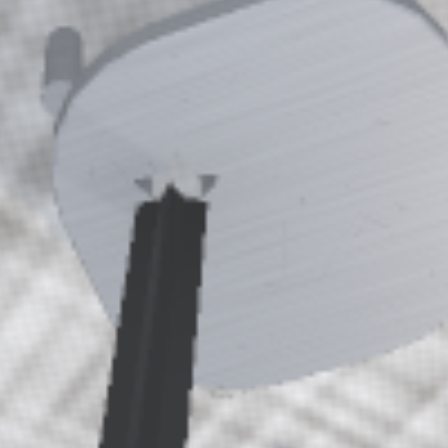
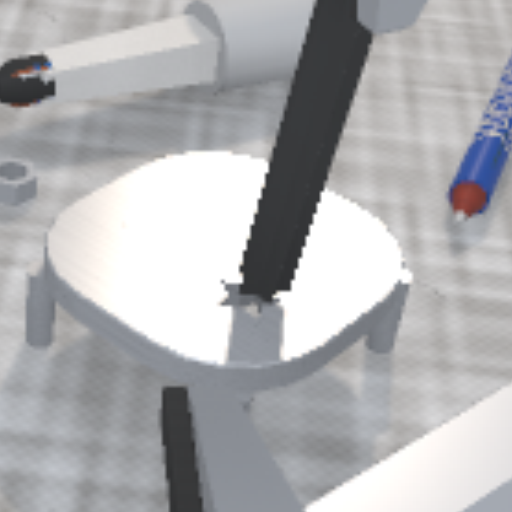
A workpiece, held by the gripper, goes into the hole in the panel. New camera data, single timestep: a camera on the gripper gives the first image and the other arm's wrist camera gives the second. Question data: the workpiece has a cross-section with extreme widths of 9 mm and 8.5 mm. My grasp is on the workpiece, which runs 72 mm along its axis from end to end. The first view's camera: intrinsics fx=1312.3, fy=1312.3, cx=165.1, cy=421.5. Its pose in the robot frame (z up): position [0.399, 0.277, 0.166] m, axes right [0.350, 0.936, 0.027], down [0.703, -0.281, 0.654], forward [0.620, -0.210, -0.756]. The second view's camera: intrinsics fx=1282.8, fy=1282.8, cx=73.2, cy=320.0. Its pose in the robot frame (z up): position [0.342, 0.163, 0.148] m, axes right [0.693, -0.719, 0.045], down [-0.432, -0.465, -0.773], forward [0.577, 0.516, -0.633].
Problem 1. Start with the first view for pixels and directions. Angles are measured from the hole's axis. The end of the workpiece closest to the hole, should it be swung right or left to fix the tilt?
It should be swung left.

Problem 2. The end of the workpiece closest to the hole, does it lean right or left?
It leans right.

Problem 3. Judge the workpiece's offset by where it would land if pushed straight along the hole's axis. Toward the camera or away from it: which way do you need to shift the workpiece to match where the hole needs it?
Toward

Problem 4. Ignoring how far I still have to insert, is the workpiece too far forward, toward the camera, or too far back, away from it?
It's too far back.

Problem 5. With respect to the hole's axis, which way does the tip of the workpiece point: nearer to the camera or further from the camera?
Nearer

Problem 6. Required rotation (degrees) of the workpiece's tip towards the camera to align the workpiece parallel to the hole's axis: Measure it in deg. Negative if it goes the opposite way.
-2.2
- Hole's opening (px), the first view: (177, 191)
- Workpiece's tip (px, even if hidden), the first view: (173, 210)
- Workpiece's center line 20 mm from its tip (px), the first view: (161, 308)
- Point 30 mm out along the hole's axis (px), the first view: (186, 333)
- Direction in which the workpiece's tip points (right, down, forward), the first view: [0.07, -0.68, 0.73]
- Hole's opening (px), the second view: (247, 296)
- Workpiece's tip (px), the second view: (260, 288)
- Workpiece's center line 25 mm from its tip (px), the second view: (298, 163)
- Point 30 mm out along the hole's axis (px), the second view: (274, 135)
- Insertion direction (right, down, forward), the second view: [-0.05, 0.77, 0.63]
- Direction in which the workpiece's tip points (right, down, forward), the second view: [-0.13, 0.72, 0.68]
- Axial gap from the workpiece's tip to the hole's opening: 1 mm
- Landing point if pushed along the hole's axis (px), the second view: (259, 295)
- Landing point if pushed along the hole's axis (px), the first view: (173, 204)
